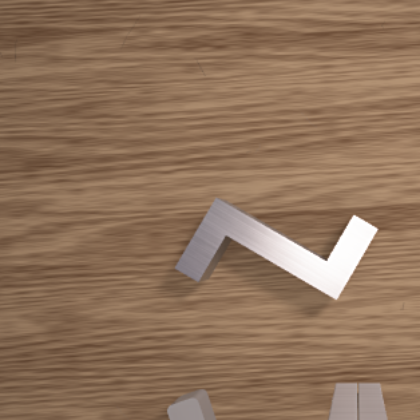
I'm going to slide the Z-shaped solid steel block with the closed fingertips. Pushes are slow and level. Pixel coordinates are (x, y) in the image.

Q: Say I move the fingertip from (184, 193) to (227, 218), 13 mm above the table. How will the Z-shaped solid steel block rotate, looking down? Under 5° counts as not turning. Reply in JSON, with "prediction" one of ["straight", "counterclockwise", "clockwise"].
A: {"prediction": "straight"}
